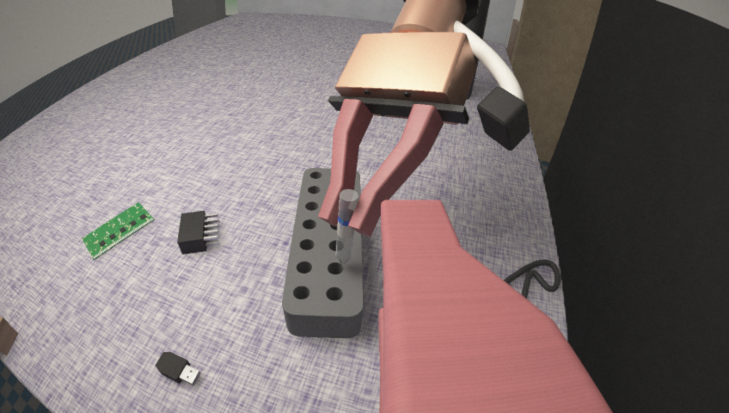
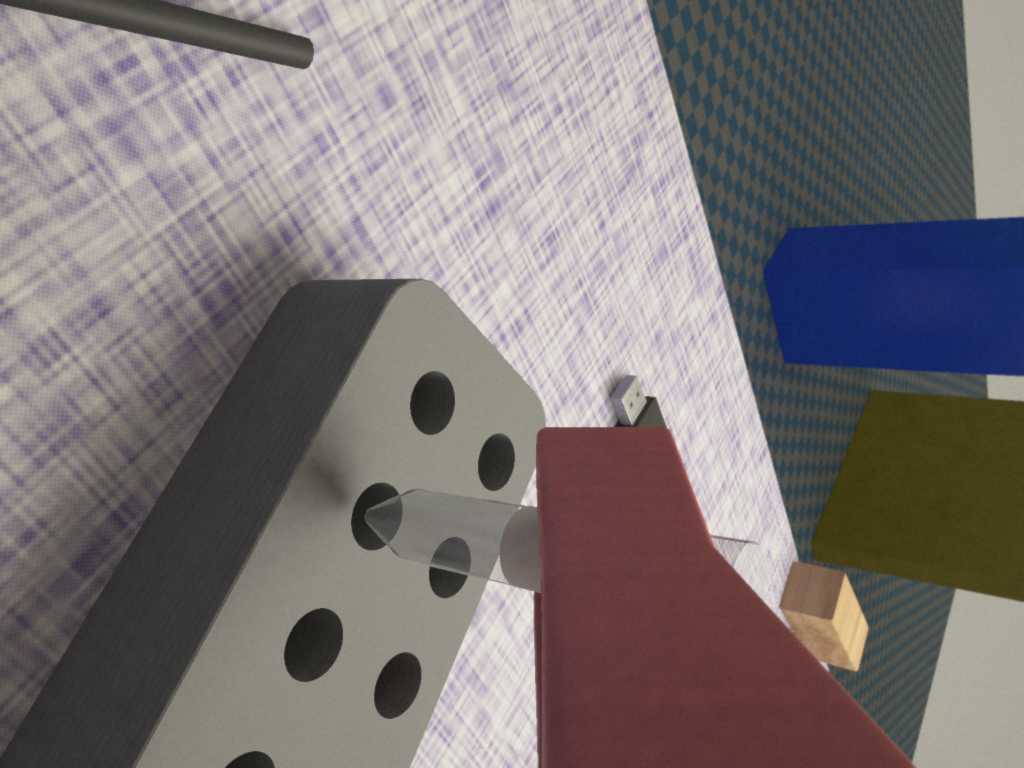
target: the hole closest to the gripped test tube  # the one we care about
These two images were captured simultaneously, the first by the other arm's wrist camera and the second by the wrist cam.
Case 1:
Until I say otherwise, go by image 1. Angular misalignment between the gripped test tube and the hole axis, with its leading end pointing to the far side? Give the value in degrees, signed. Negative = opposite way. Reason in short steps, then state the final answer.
If it were straight, the gripped test tube would be seen about 40° from end-on
It's seen about 39° from end-on
Its rear end leans 40 - 39 = 1° to the near side, so its leading end points to the far side
Final answer: 1
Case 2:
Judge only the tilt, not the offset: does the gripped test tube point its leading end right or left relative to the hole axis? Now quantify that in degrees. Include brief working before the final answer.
Leading end at (342, 263)
50 mm back along its center line: (347, 216)
If it were straight, that would be at (344, 215)
The difference has a component of 2.7 px right
At about 1.47 px/mm, that's 2.7 / 1.47 = 1.8 mm
Its rear end leans asin(1.8 / 50) = 2° that way, so its leading end points left
Final answer: Left, 2°
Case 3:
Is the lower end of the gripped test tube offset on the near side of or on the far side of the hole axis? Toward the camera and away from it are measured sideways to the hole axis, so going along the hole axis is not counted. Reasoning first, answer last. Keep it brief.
Image 1: leading end at (342, 263), hole at (335, 268)
Image 2: leading end at (371, 516), hole at (377, 516)
Let g be the gap along the axis, d the offset away from image 1's camera, and s the offset to the right in image 1
s ≈ 5.8 mm
In image 1 it looks 4.2 mm out along the axis: 0.64 g + 0.77 d - 0.01 s = 4.2
In image 2 it looks -1.1 mm out along the axis: 0.7 g - 0.18 d - 0.7 s = -1.1
Solving: g = 4.7 mm, d = 1.7 mm
Final answer: Far side
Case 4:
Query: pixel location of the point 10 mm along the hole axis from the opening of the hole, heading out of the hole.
(335, 260)
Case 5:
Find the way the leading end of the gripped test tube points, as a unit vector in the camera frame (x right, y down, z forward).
[-0.11, 0.74, 0.66]
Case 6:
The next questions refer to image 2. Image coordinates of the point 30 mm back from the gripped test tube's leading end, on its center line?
(502, 542)
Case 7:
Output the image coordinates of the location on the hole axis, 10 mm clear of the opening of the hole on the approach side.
(416, 526)
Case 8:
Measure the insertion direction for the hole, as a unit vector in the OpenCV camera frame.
[-0.78, -0.07, 0.62]
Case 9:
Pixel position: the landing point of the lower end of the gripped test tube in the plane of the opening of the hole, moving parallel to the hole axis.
(353, 511)
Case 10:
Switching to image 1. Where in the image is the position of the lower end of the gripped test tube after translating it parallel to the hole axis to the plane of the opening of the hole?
(342, 266)
